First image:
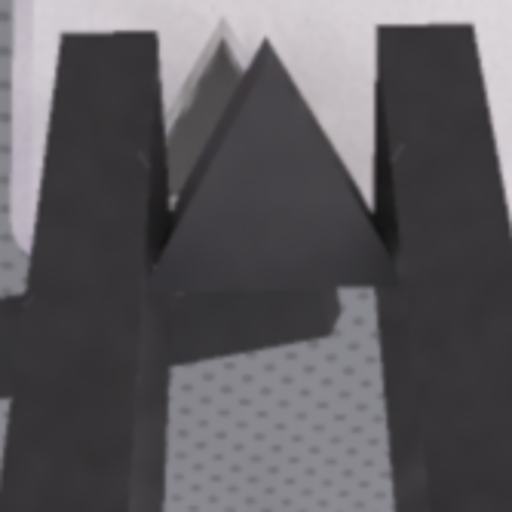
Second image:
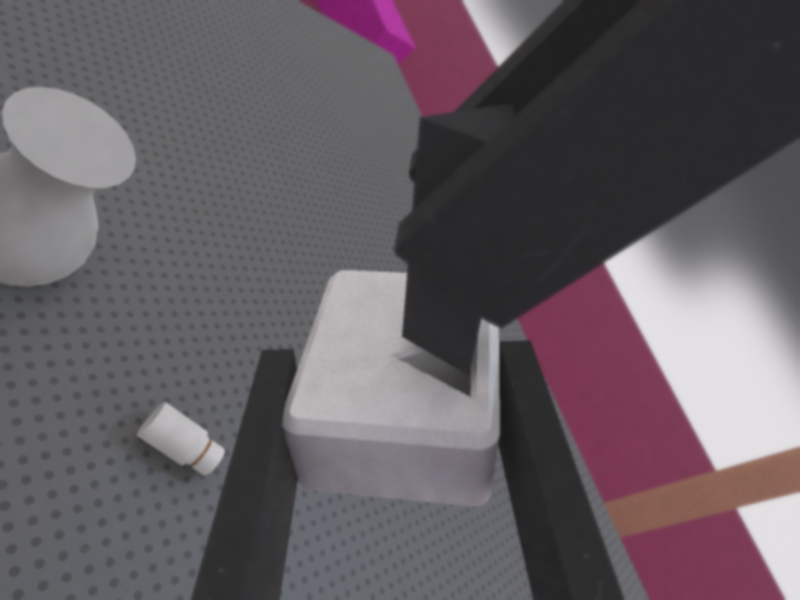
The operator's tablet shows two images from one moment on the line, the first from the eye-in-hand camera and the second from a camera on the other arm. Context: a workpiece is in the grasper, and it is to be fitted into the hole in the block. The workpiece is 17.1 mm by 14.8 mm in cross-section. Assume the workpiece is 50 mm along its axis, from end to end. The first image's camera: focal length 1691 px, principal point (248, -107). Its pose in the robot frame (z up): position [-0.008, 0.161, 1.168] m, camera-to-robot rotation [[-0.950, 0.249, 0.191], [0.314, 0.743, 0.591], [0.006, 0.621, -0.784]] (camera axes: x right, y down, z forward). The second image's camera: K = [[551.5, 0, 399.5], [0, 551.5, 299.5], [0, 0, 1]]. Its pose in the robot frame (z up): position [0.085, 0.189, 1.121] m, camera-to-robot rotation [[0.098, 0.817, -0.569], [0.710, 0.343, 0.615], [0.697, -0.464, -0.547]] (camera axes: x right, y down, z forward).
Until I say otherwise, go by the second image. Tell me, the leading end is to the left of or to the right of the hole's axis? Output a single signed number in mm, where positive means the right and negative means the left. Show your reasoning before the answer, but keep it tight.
Leading end at (446, 342), hole at (447, 359)
Gap along the axis ≈ 0.8 mm
Pushed straight in, it lands at (446, 344)
Its miss has a component of 1.2 px to the left
Scale that way ≈ 4.69 px/mm
Offset = 1.2 / 4.69 = 0.3 mm
So: -0.3

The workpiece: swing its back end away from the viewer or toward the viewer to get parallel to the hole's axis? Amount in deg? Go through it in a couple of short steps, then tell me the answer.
Leading end at (446, 342)
30 mm back along its center line: (465, 229)
If it were straight, that would be at (449, 225)
The difference has a component of 2.5 px toward the viewer
At about 3.14 px/mm, that's 2.5 / 3.14 = 0.8 mm
Its back end leans asin(0.8 / 30) = 2° that way, so its leading end points away from the viewer
So: Away, 2 deg

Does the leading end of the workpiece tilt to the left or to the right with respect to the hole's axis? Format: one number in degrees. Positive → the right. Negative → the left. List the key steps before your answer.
Leading end at (446, 342)
30 mm back along its center line: (465, 229)
If it were straight, that would be at (449, 225)
The difference has a component of 16.4 px to the right
At about 5.61 px/mm, that's 16.4 / 5.61 = 2.9 mm
Its back end leans asin(2.9 / 30) = 6° that way, so its leading end points to the left
So: -6

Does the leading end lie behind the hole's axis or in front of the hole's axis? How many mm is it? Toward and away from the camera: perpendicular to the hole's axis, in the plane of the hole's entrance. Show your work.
Leading end at (446, 342), hole at (447, 359)
Gap along the axis ≈ 0.8 mm
Pushed straight in, it lands at (446, 344)
Its miss has a component of 14.2 px away from the viewer
Scale that way ≈ 3.42 px/mm
Offset = 14.2 / 3.42 = 4.2 mm
So: Behind, 4.2 mm
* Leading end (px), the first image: (268, 140)
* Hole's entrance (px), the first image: (224, 145)
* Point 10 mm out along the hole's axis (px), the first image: (224, 144)
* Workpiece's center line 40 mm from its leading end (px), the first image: (271, 192)
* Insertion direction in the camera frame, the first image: [-0.02, 0.15, 0.99]
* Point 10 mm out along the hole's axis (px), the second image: (448, 324)
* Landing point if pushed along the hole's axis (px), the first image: (268, 140)

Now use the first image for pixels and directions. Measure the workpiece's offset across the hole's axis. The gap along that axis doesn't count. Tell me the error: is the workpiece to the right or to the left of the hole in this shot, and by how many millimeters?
To the right, 4.1 millimeters

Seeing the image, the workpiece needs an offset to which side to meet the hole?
The left

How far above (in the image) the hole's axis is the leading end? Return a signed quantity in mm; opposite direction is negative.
+0.5

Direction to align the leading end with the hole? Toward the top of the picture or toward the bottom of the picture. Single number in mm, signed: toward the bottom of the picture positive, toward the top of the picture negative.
+0.5
